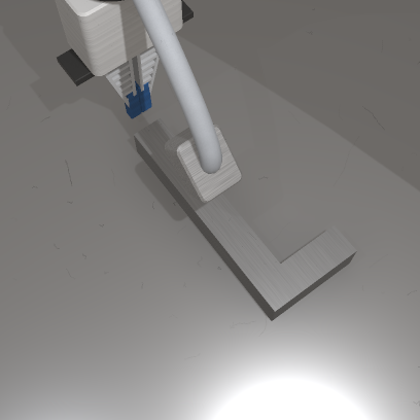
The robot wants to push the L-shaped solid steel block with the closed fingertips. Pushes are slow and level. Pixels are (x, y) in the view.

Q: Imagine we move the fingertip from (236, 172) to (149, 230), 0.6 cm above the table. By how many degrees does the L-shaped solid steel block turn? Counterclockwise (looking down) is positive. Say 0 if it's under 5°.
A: 38
